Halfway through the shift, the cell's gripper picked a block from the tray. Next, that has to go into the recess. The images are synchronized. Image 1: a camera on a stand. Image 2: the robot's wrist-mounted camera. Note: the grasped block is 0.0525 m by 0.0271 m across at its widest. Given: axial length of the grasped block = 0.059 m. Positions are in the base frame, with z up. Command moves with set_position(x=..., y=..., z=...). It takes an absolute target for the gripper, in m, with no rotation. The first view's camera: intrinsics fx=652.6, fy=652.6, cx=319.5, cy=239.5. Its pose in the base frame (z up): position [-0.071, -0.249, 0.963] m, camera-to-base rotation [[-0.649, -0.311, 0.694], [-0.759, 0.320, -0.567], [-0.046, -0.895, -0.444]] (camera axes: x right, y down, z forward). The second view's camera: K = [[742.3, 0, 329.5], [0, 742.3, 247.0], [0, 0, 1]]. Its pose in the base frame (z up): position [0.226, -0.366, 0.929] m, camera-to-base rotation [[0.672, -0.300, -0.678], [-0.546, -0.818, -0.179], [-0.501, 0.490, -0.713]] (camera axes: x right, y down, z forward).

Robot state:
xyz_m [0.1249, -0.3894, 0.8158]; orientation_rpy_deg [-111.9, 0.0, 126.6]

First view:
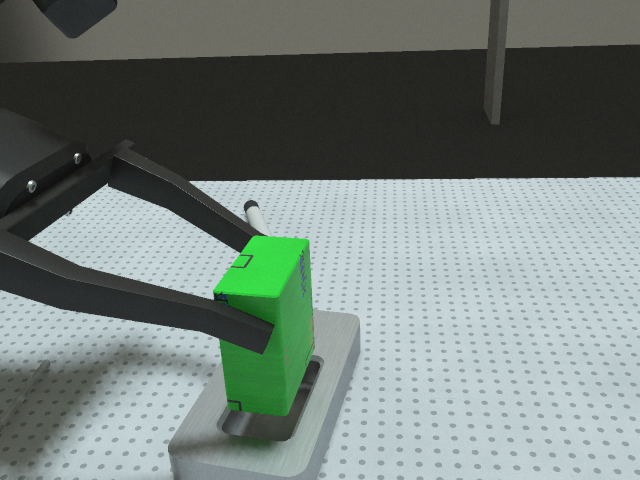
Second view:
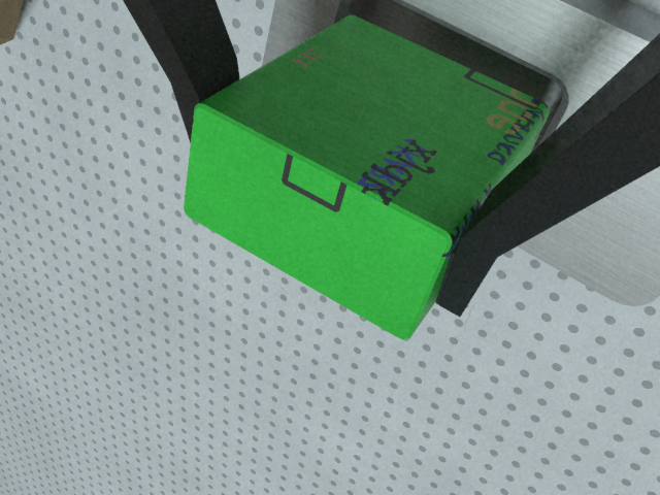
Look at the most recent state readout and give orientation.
[-111.9, 0.0, 126.6]
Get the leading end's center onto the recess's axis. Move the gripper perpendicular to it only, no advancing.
set_position(x=0.1237, y=-0.3876, z=0.8158)
